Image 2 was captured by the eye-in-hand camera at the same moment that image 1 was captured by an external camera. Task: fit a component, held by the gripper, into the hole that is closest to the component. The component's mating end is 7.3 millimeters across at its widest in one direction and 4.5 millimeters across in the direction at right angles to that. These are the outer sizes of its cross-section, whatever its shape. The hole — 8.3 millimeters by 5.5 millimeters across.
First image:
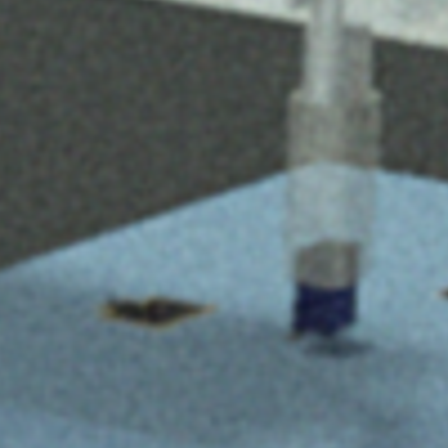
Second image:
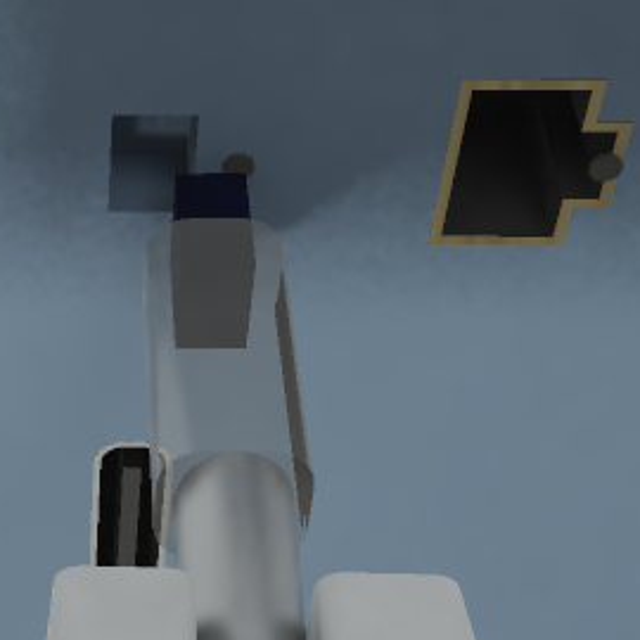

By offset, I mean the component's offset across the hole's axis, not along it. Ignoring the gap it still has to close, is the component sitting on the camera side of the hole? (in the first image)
No
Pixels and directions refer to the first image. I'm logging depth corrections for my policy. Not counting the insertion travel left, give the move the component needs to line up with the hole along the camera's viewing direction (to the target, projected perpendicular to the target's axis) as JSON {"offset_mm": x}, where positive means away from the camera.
{"offset_mm": -4.9}
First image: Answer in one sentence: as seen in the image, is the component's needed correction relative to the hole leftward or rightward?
Its needed correction is rightward.
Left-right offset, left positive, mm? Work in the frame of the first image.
1.7 mm
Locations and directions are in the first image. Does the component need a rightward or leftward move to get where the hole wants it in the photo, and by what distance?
Rightward, 1.7 mm
